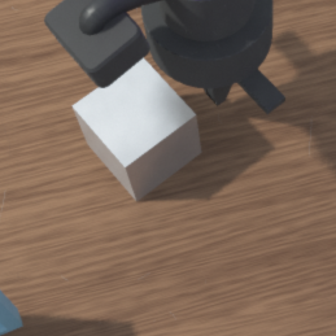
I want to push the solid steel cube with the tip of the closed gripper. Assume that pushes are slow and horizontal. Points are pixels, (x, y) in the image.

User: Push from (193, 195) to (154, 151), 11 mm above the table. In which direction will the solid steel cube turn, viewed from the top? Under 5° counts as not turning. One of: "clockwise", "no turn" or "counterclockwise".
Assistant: no turn
